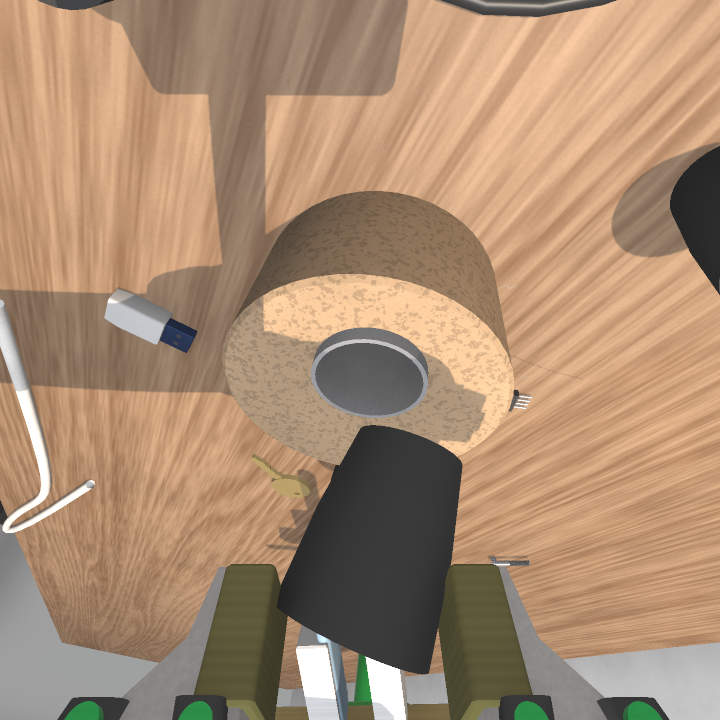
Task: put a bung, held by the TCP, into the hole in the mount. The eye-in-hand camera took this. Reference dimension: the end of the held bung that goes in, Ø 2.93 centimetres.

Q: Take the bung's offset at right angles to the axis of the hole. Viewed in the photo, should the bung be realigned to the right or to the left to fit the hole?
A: Left

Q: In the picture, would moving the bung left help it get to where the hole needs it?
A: Yes

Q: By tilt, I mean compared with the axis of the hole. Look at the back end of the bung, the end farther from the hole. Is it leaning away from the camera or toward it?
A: Away

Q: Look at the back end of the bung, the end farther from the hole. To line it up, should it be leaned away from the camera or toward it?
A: Toward it

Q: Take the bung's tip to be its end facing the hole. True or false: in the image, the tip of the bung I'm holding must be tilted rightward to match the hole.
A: False

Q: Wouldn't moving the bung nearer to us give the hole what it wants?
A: No
